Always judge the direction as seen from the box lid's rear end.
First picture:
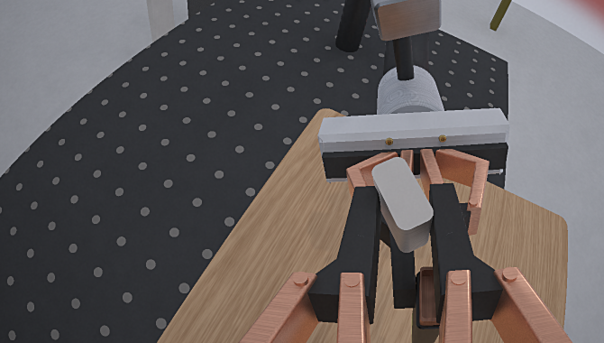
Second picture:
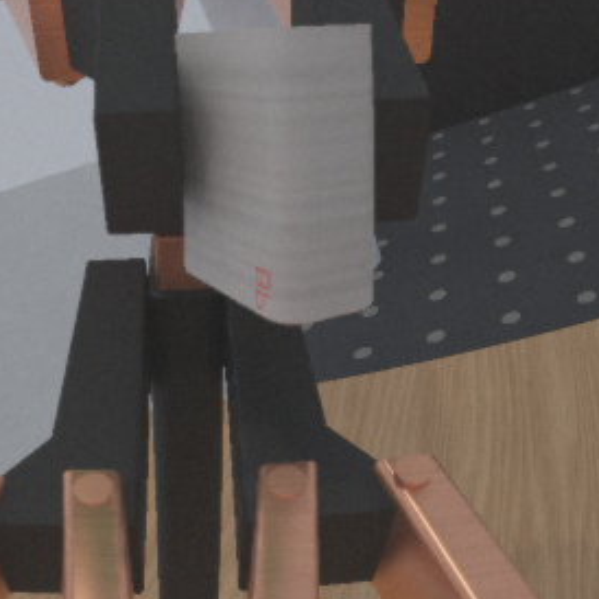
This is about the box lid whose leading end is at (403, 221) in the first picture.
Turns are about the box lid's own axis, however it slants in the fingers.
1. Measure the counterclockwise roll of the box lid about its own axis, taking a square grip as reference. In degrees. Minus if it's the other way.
+25
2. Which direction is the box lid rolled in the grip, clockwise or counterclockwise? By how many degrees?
25° counterclockwise
